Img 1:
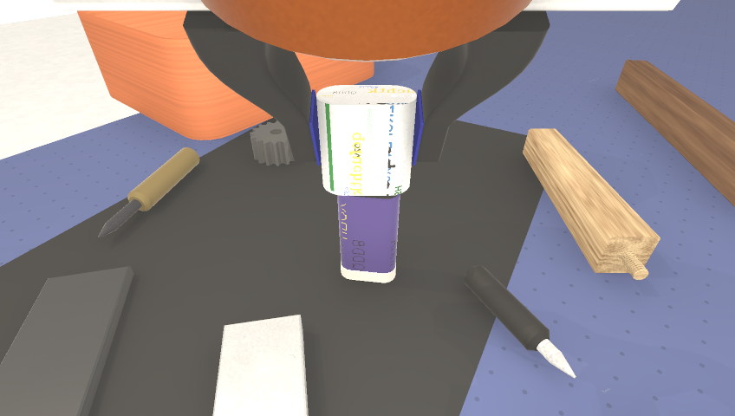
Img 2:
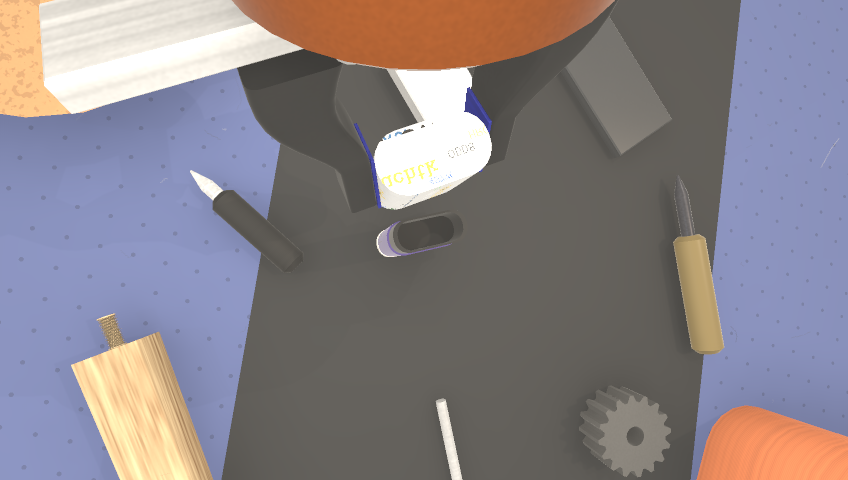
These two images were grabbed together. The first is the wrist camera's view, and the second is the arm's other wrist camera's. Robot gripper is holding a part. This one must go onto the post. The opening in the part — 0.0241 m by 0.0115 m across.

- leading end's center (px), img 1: (366,182)
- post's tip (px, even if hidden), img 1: (368,161)
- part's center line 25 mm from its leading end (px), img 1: (366,108)
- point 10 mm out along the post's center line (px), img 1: (368,136)
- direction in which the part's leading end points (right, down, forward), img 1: [0.00, 0.80, 0.60]
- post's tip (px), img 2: (430,231)
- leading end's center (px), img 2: (414,176)
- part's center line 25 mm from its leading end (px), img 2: (431,156)
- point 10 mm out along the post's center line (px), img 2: (437,228)
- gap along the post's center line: 1.8 mm
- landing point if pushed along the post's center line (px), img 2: (413,177)
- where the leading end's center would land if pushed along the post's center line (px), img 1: (366,187)
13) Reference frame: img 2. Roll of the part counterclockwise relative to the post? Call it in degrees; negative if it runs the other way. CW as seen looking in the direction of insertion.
+8
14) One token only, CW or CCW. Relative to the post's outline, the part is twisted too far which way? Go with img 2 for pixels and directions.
CCW
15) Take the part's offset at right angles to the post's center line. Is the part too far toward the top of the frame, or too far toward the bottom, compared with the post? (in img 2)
Too far toward the top
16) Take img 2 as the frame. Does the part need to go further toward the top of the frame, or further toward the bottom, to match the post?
Further toward the bottom
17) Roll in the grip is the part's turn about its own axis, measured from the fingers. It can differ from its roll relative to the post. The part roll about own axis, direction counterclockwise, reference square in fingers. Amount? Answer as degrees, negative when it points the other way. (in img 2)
0
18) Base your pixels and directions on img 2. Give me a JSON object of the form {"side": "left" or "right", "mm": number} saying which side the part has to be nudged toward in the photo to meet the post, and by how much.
{"side": "right", "mm": 5.1}
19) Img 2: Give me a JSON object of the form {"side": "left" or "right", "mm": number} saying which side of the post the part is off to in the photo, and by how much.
{"side": "left", "mm": 5.1}
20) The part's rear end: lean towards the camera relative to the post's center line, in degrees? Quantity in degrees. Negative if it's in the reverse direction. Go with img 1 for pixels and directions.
0
